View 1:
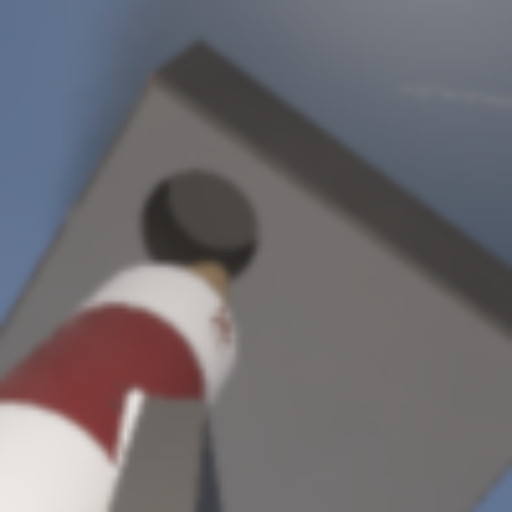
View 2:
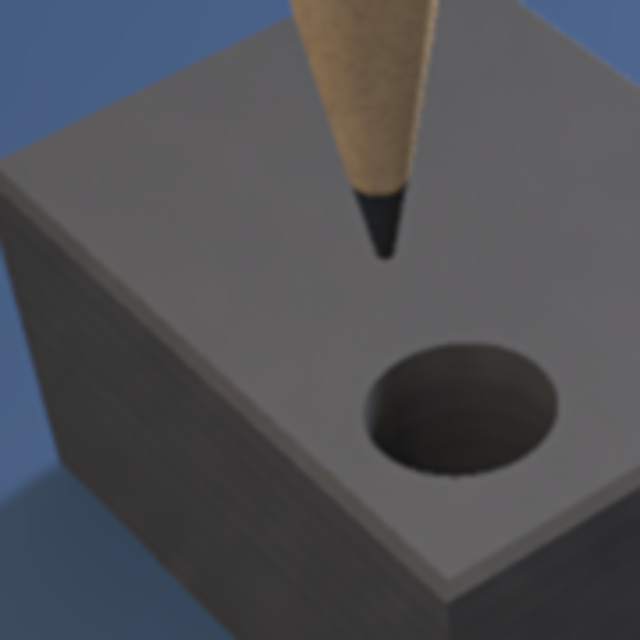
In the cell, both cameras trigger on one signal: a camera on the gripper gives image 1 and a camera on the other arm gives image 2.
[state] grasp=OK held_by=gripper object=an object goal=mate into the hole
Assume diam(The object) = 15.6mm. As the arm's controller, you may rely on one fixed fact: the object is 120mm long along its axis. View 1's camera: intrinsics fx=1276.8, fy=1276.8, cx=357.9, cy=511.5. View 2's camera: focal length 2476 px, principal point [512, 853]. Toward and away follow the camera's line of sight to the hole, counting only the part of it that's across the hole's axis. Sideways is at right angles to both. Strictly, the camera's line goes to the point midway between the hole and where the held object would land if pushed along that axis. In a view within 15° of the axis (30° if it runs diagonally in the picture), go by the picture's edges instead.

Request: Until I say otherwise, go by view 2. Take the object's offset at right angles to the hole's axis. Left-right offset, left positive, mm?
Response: 4.7 mm

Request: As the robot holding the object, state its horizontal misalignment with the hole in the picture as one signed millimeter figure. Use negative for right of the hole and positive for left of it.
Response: +4.7 mm

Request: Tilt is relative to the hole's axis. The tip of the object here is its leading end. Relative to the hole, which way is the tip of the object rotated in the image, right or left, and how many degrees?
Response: Left, 2 degrees

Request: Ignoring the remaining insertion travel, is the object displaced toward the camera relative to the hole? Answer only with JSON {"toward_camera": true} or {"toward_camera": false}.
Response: {"toward_camera": false}

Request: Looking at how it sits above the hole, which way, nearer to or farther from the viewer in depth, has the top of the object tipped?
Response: Toward the viewer

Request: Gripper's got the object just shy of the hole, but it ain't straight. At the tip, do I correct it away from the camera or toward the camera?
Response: Toward

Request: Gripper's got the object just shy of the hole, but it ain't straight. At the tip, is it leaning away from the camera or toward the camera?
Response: Away
